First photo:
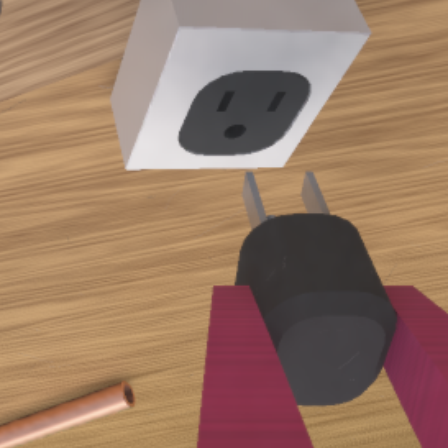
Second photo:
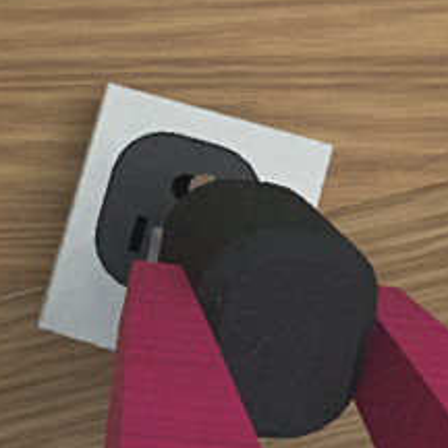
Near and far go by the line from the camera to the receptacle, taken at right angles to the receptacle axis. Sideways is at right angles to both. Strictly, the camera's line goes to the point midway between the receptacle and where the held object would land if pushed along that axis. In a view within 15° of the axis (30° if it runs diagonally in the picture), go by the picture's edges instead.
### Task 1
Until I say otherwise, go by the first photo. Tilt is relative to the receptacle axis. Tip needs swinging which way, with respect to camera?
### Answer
Toward the camera.
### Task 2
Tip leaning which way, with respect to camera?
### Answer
Away from the camera.
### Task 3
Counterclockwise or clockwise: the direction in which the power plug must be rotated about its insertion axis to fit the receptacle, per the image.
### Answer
clockwise
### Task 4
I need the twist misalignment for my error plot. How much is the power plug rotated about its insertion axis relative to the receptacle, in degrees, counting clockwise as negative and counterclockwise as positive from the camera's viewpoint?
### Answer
9°
